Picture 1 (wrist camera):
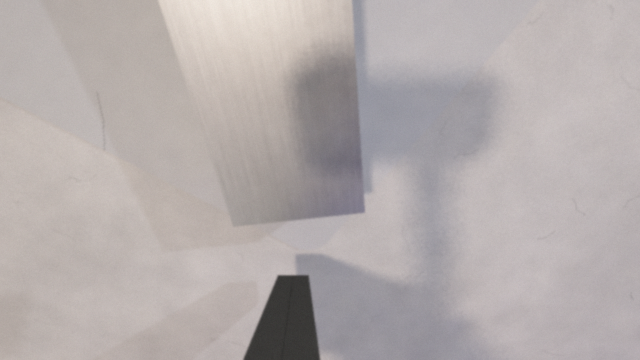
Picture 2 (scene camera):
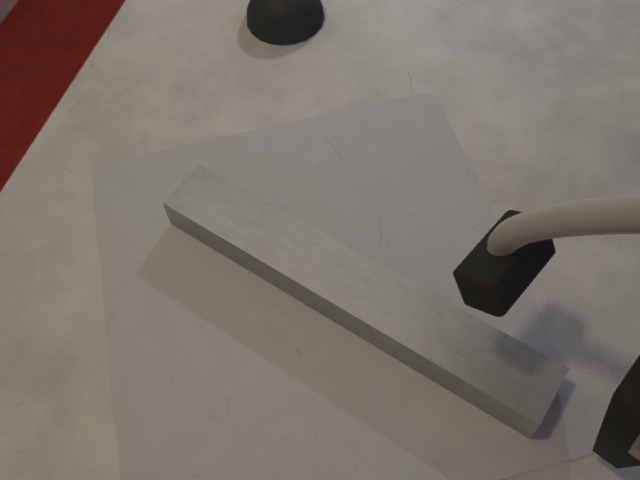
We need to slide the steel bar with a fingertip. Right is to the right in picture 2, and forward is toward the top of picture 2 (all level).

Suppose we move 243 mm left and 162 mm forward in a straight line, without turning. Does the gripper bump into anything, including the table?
Yes.
